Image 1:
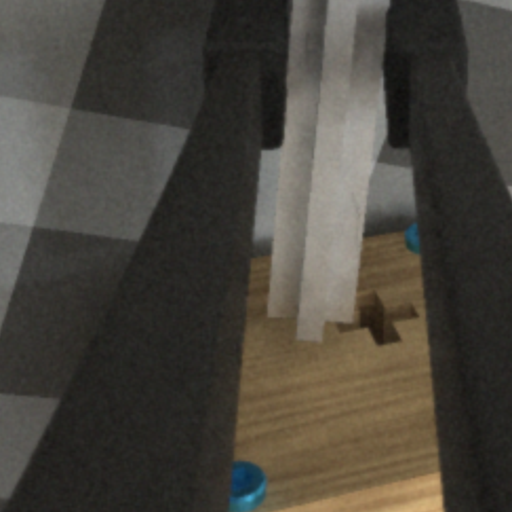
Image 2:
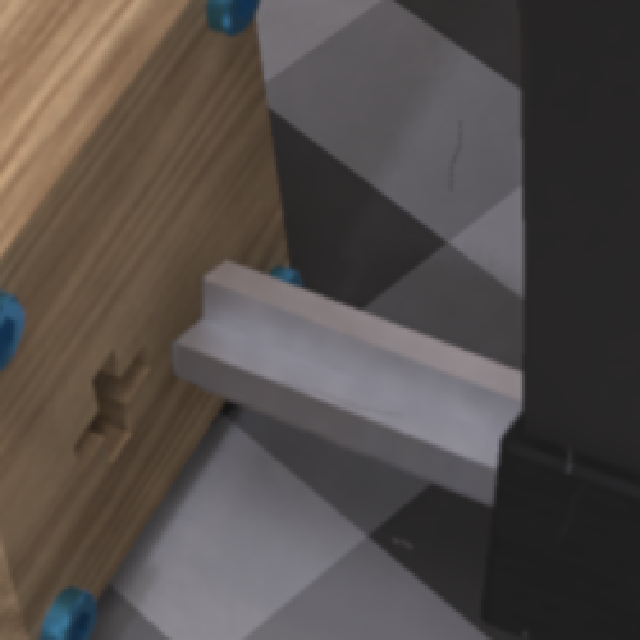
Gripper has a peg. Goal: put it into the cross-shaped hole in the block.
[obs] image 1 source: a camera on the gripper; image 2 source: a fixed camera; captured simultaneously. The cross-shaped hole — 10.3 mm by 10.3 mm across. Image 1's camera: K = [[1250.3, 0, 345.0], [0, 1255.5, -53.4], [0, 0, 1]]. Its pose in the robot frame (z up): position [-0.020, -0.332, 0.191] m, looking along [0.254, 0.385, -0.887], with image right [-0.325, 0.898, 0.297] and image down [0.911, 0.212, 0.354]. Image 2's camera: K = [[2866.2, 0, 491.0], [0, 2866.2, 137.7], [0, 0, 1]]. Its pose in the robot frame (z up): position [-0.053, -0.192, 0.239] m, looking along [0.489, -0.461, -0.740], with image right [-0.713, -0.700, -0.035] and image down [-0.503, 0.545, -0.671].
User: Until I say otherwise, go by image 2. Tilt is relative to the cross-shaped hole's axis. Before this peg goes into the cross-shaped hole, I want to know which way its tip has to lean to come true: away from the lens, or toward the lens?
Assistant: Toward the lens

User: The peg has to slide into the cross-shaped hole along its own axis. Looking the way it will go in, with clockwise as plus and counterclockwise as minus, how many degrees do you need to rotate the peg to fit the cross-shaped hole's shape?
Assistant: -17°

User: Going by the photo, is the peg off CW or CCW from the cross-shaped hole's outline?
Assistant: It's off 17° CW.

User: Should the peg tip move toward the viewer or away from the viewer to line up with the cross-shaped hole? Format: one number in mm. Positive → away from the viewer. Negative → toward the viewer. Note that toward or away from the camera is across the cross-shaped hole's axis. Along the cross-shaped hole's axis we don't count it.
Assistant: -4

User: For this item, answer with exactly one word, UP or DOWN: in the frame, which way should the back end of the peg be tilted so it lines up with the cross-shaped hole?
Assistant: UP
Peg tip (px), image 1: (309, 315)
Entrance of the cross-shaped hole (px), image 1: (376, 317)
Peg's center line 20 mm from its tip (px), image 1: (323, 174)
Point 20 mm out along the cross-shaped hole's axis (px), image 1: (377, 177)
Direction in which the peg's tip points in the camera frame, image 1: [-0.09, 0.91, 0.40]
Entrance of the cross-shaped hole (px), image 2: (112, 407)
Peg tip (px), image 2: (207, 322)
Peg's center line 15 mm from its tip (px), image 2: (379, 390)
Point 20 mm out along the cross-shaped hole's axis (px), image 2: (355, 496)
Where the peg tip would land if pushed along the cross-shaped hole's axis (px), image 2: (169, 309)
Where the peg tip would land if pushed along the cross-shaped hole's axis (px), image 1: (309, 337)
